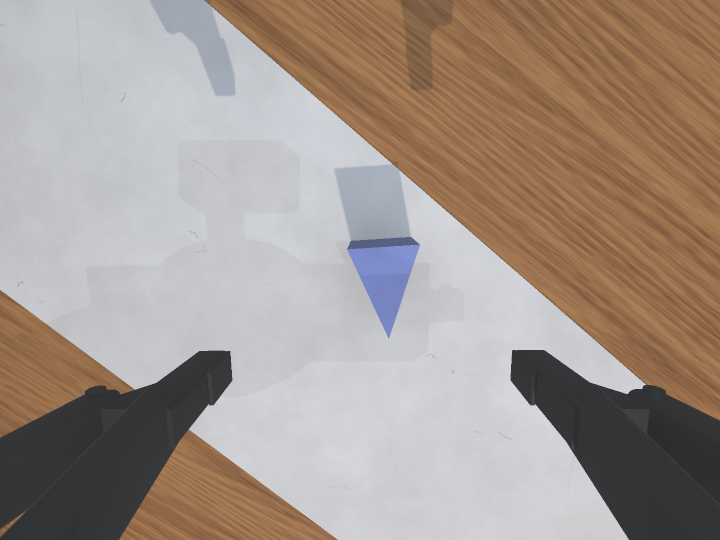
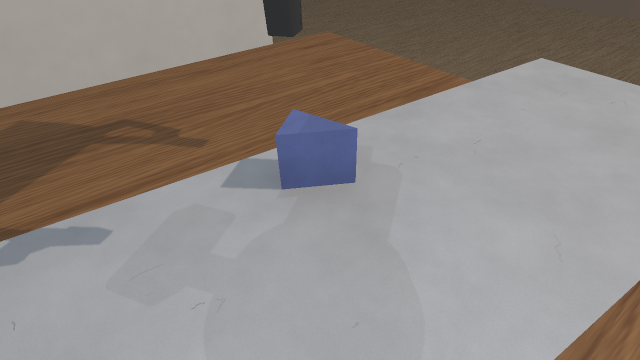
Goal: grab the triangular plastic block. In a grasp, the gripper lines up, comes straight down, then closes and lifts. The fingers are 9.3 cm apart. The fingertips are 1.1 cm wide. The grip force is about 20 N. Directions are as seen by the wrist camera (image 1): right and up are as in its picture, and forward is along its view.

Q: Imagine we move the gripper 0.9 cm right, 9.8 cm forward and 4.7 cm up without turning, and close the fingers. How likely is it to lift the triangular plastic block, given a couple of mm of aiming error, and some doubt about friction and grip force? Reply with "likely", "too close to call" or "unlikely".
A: likely
